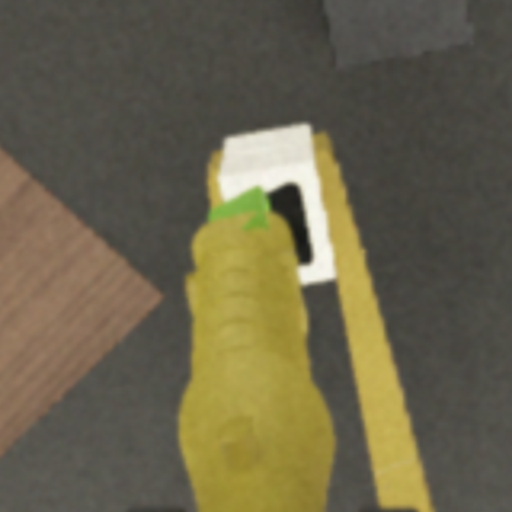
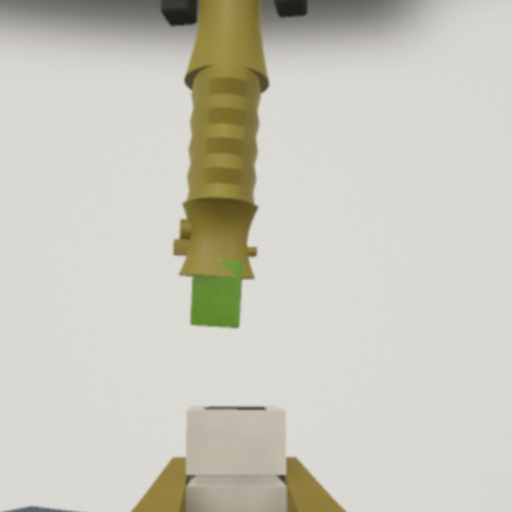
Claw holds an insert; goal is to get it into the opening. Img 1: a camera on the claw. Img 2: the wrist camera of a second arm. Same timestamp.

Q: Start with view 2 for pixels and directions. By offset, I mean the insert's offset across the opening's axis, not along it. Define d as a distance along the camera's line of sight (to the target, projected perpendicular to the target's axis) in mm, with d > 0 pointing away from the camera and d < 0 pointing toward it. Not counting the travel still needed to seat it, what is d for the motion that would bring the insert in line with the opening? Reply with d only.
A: -7.2
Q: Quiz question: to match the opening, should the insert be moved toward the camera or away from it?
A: Toward it
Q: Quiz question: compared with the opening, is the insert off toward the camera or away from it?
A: Away from it
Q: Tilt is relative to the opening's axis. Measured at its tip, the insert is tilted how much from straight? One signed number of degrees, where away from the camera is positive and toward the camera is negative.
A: +5.8°
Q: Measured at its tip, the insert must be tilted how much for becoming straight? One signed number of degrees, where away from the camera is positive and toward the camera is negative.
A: -5.8°
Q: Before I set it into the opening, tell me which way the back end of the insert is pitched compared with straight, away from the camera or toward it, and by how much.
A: Toward the camera by 5.8°
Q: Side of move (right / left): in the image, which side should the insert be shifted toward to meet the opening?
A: Right
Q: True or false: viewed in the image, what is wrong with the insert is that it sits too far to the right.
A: False
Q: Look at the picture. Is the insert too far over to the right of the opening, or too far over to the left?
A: left
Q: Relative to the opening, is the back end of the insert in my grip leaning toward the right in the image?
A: Yes
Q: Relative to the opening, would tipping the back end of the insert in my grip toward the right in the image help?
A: No
